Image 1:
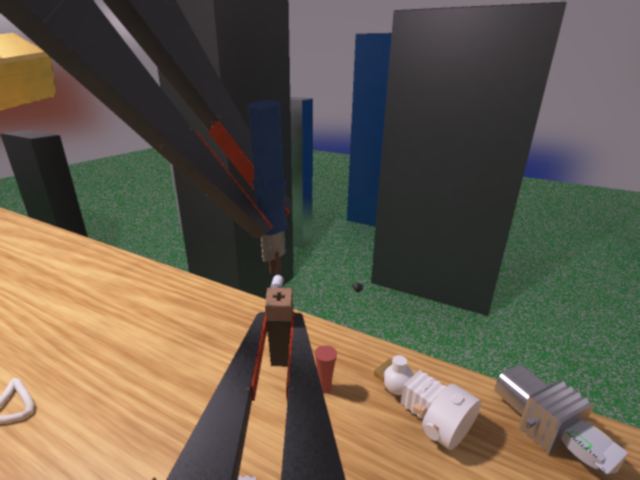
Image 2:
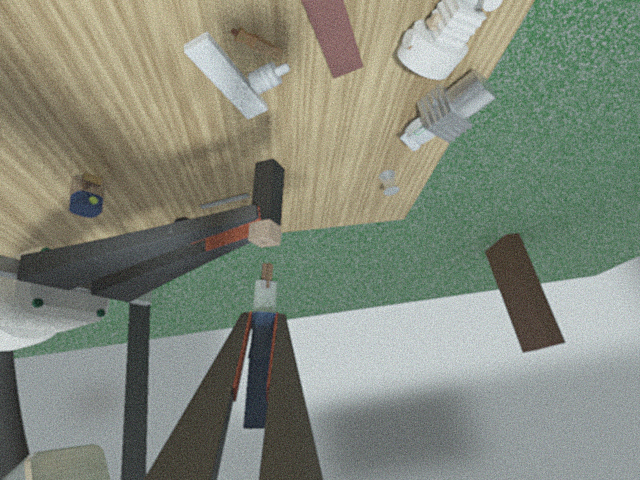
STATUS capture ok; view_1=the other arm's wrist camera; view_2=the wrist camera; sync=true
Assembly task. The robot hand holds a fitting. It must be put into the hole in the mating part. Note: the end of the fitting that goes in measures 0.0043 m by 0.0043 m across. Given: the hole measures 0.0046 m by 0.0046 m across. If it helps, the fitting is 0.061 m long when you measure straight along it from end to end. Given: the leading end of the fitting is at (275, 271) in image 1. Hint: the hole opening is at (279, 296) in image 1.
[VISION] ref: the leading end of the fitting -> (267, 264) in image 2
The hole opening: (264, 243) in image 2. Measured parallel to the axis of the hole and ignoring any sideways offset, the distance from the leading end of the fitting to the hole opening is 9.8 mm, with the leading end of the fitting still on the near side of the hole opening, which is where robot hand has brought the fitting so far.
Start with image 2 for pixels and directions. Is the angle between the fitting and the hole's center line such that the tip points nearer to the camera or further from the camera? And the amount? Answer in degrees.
0°
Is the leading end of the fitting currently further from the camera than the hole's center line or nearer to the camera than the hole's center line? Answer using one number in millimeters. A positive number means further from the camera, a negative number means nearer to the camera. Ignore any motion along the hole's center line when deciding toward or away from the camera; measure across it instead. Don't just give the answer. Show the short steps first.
Image 2: tip at (267, 264), hole at (264, 243)
Image 1: tip at (275, 271), hole at (279, 296)
Let g be the gap along the axis, d the offset away from image 2's camera, and s the offset to the right in image 2
s ≈ 2.0 mm
In image 2 it looks 8.4 mm out along the axis: 0.95 g + 0.32 d = 8.4
In image 1 it looks -0.8 mm across the axis (right is positive): 0.76 d + 0.65 s = -0.8
Solving: g = 9.8 mm, d = -2.8 mm
So: -2.8
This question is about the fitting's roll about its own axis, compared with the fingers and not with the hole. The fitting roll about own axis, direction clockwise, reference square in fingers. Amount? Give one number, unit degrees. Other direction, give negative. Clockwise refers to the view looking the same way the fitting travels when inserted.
24
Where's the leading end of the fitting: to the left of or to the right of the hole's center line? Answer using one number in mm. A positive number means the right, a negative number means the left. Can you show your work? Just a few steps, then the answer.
Tip at (267, 264), hole at (264, 243)
Gap along the axis ≈ 9.8 mm
Pushed straight in, it lands at (269, 241)
Its miss has a component of 4.9 px to the right
Scale that way ≈ 2.39 px/mm
Offset = 4.9 / 2.39 = 2.1 mm
So: 2.1
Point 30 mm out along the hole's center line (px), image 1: (275, 231)
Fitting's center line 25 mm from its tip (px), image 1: (271, 214)
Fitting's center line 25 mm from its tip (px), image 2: (263, 326)
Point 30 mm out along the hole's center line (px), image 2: (258, 314)
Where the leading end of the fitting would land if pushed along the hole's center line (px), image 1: (276, 290)
